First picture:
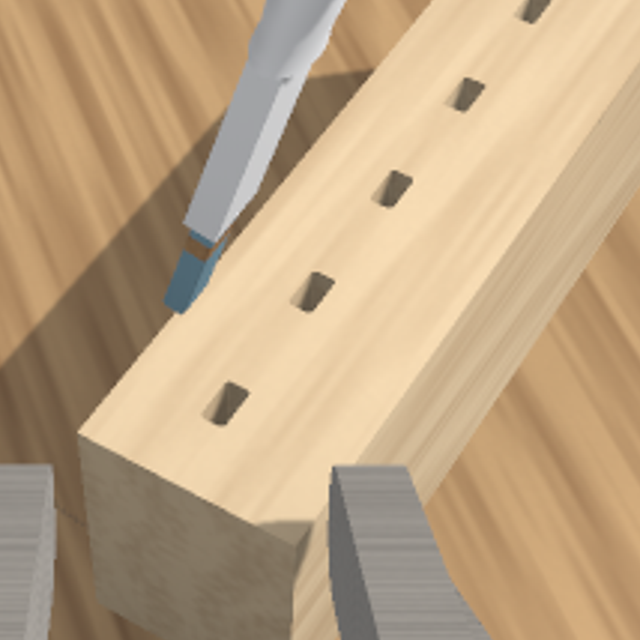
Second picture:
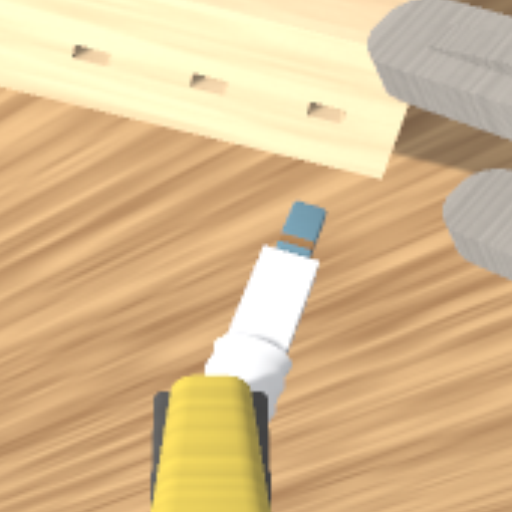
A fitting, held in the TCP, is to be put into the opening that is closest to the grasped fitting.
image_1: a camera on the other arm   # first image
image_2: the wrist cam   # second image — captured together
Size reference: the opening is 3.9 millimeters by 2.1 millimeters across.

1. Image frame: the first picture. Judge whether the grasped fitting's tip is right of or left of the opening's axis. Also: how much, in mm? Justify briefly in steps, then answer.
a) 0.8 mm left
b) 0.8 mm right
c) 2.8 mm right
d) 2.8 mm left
Tip at (183, 296), opening at (225, 403)
Gap along the axis ≈ 10.9 mm
Pushed straight in, it lands at (187, 390)
Its miss has a component of 38.0 px left
Scale that way ≈ 13.51 px/mm
Offset = 38.0 / 13.51 = 2.8 mm
Final answer: d
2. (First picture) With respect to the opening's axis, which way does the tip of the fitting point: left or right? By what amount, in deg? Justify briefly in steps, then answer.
Tip at (183, 296)
20 mm back along its center line: (264, 99)
If it were straight, that would be at (176, 86)
The difference has a component of 88.5 px right
At about 16.34 px/mm, that's 88.5 / 16.34 = 5.4 mm
Its back end leans asin(5.4 / 20) = 16° that way, so its tip points left
Final answer: Left, 16°
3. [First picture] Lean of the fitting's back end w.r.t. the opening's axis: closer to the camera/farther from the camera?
Closer
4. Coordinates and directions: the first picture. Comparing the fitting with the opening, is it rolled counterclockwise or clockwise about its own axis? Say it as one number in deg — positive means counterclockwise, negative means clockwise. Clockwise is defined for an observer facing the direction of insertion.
3
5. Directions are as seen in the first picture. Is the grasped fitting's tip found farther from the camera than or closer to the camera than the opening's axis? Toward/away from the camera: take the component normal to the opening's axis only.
Farther
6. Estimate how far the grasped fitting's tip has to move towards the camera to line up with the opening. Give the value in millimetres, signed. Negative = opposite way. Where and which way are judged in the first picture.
1.3
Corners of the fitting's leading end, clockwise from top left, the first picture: (185, 277), (203, 288), (181, 315), (163, 304)
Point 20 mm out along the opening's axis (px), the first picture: (223, 221)
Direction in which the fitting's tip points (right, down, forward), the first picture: [-0.24, 0.57, 0.79]
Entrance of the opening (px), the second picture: (326, 113)
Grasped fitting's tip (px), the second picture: (309, 210)
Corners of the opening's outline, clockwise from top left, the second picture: (310, 101), (346, 110), (342, 124), (306, 115)
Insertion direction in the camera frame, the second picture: [0.17, -0.84, 0.52]
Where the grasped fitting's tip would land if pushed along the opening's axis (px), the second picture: (324, 133)
